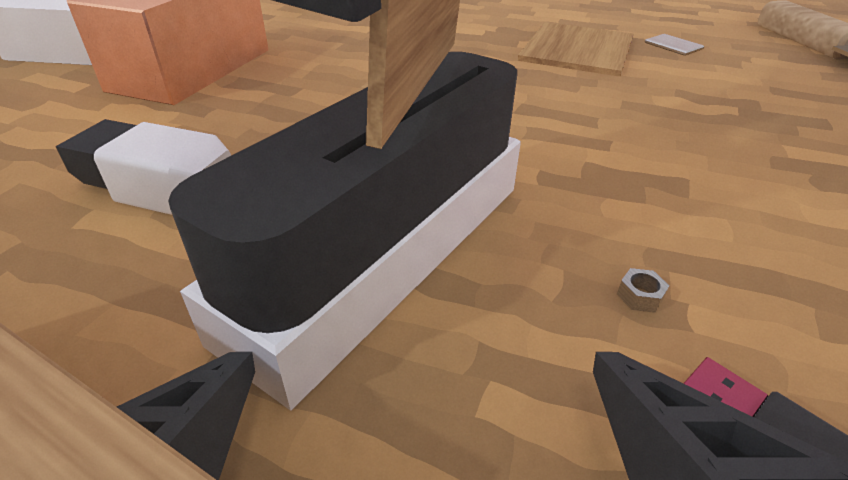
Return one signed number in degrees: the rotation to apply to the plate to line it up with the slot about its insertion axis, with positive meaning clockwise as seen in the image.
19
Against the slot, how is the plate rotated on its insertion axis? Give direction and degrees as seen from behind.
Anticlockwise 19°
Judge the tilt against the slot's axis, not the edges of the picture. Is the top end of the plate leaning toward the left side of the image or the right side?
Right side
